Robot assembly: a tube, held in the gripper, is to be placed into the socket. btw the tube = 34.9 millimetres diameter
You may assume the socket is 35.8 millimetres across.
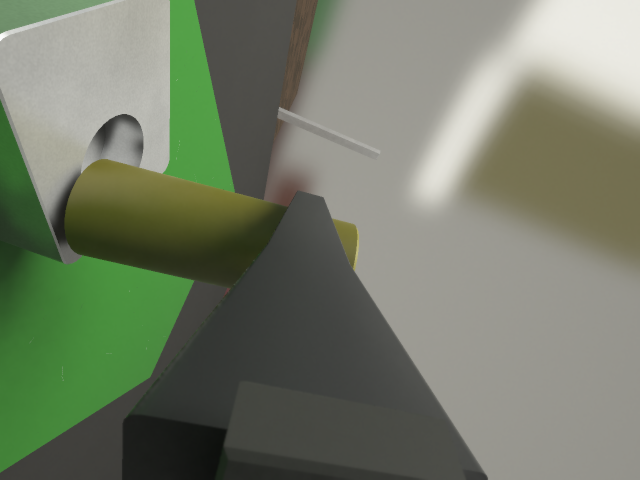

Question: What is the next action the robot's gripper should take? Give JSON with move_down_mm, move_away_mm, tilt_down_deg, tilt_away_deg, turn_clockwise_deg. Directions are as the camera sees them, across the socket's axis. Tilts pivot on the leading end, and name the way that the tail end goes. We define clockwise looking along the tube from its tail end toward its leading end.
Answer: {"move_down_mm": -17.7, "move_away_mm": 3.5, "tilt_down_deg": 8, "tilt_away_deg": -2, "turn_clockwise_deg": 0}
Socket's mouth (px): [115, 162]
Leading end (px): [97, 207]
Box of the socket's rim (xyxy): [81, 114, 143, 207]
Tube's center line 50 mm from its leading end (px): [237, 241]
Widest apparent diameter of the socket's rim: 98 px
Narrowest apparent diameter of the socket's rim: 55 px
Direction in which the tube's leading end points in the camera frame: [-0.96, -0.24, -0.13]
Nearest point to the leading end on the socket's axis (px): [122, 164]
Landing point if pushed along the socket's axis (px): [90, 204]
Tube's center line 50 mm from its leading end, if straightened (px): [231, 258]
